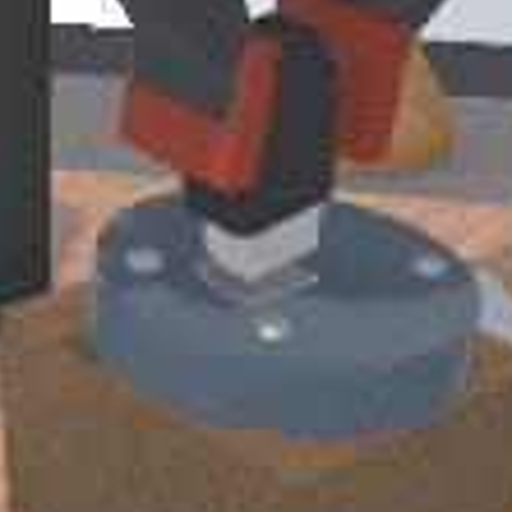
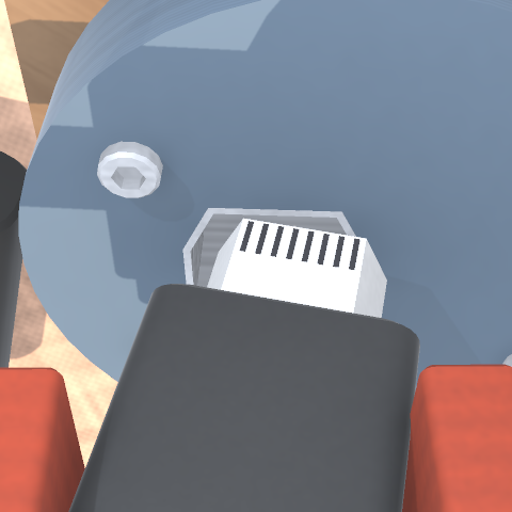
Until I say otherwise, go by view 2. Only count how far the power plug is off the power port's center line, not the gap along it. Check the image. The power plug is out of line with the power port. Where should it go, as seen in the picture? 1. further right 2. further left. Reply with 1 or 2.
2

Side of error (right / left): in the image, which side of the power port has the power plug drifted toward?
Right

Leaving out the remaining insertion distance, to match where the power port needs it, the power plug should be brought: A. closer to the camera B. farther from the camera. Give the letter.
B

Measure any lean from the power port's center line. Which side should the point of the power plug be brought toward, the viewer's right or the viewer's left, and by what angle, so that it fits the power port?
The viewer's left, 9°
